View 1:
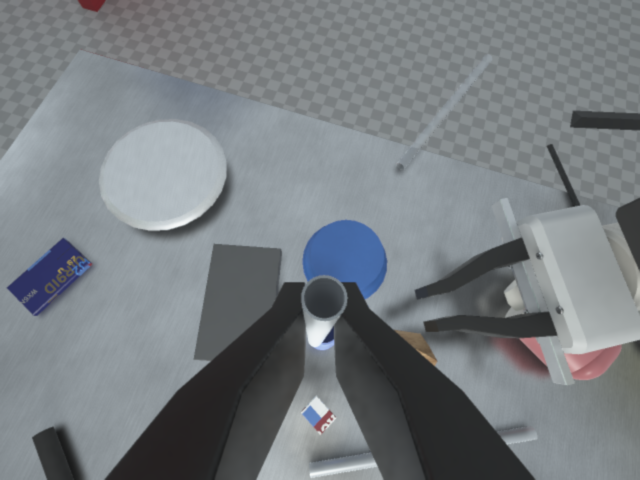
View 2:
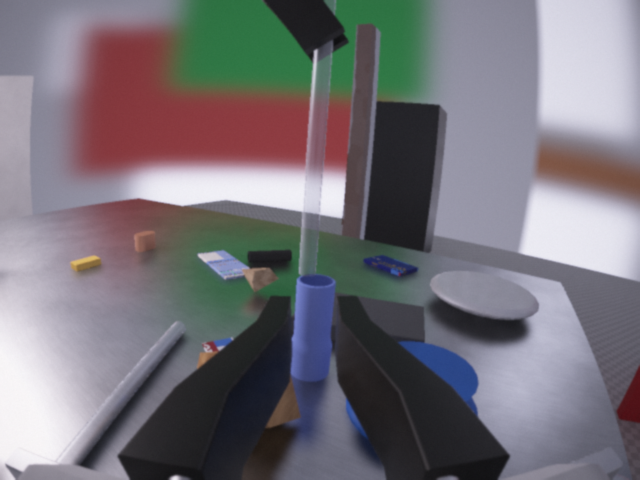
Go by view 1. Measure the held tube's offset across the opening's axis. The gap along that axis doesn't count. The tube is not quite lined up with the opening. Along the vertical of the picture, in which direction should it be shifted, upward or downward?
Upward
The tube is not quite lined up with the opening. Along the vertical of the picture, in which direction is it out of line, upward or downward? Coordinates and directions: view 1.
Downward
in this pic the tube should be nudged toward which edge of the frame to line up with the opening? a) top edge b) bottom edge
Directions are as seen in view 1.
a
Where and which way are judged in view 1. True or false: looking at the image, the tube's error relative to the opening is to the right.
False
